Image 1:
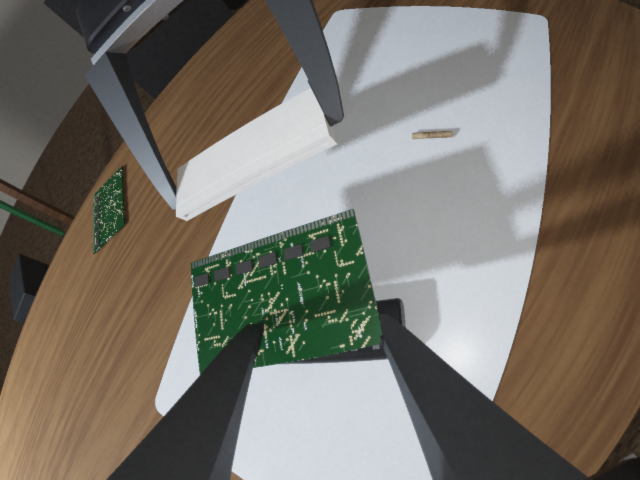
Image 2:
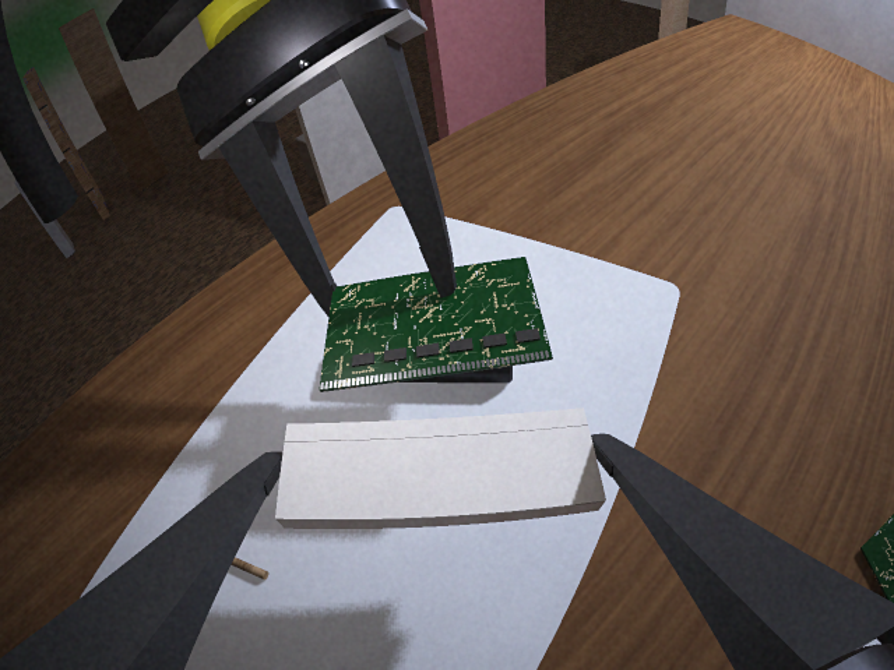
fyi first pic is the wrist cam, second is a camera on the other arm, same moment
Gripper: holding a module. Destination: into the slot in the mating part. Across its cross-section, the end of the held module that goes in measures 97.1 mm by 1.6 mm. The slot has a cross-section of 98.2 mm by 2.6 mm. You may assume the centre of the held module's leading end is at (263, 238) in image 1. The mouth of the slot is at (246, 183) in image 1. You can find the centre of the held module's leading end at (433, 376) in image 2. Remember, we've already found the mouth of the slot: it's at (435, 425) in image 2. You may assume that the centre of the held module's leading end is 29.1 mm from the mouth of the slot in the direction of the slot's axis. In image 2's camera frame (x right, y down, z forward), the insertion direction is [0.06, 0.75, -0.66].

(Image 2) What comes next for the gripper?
Turn the module 8° counterclockwise, as seen from its rear end. Move the module 10.7 mm towards the camera. Then push it straight in.

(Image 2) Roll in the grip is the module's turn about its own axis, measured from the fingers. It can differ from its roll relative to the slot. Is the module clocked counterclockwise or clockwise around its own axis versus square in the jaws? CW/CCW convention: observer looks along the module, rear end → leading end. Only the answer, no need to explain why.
counterclockwise
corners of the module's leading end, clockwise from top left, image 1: (193, 261), (348, 209), (349, 211), (195, 262)
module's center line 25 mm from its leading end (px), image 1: (269, 285)
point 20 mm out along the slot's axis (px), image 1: (249, 216)
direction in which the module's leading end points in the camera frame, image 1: [-0.17, -0.91, 0.38]
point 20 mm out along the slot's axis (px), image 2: (433, 379)
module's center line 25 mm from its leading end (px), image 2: (430, 330)
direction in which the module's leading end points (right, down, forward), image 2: [0.06, 0.75, -0.66]
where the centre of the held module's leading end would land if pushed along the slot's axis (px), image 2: (436, 439)
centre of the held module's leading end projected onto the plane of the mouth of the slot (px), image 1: (258, 190)
